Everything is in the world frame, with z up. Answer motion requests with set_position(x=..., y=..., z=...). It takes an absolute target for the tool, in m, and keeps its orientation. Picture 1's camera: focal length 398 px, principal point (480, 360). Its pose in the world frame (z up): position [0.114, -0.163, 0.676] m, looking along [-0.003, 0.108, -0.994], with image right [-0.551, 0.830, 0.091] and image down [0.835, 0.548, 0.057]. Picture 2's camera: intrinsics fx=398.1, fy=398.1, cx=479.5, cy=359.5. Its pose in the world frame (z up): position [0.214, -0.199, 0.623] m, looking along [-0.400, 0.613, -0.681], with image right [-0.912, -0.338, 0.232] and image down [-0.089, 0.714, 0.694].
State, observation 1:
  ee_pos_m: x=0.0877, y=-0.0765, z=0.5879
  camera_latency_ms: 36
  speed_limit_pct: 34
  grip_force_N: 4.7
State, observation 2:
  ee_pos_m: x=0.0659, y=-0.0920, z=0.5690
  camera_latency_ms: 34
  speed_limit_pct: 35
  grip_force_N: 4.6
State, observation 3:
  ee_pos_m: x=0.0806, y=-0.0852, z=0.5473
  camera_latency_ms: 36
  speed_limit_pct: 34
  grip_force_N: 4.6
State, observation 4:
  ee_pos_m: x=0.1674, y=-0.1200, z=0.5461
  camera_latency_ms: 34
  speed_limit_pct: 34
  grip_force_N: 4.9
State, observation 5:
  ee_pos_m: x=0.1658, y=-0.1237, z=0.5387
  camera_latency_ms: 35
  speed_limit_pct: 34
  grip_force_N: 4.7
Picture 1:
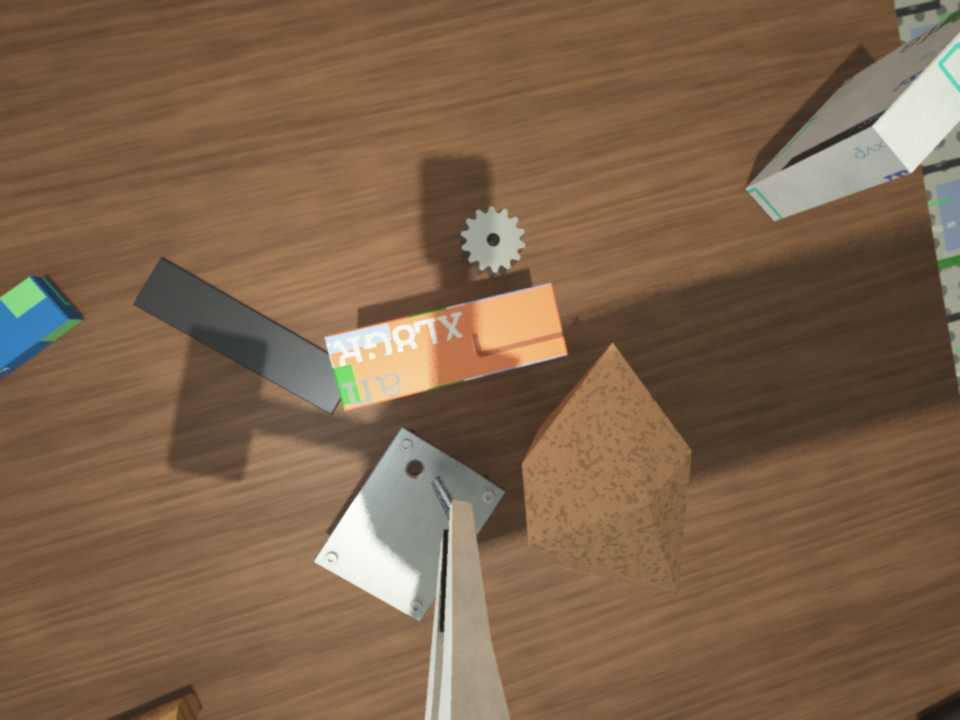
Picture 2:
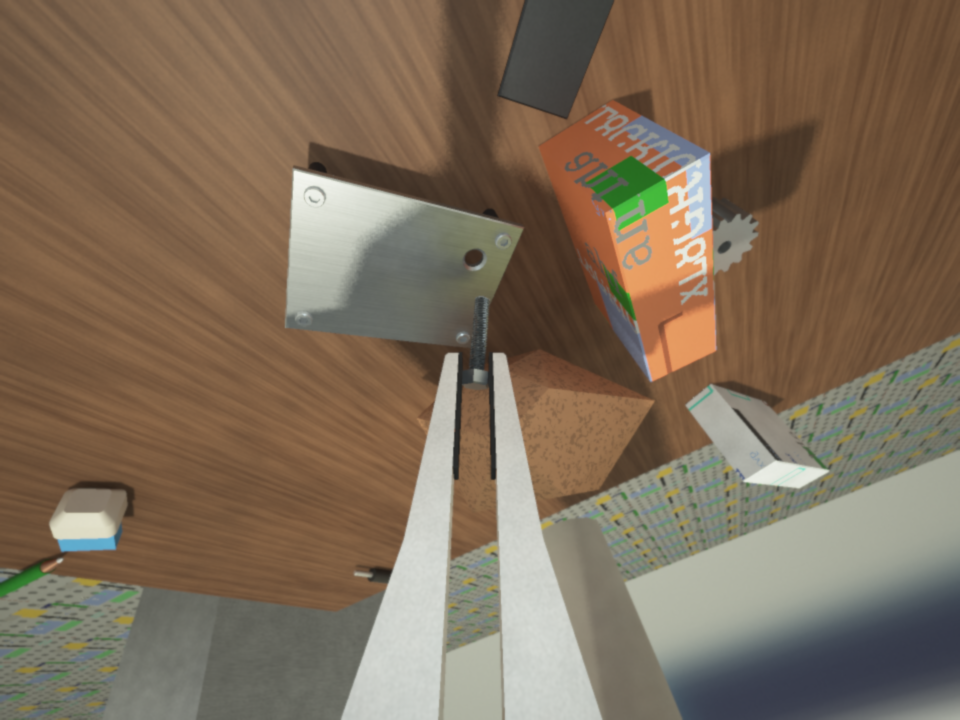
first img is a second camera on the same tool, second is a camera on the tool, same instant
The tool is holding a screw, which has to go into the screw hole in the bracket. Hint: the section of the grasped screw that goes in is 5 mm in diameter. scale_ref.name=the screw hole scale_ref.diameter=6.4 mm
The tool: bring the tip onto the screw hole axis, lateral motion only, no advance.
set_position(x=0.1693, y=-0.1321, z=0.5387)

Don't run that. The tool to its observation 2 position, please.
set_position(x=0.0659, y=-0.0920, z=0.5690)

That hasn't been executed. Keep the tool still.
set_position(x=0.1658, y=-0.1237, z=0.5387)
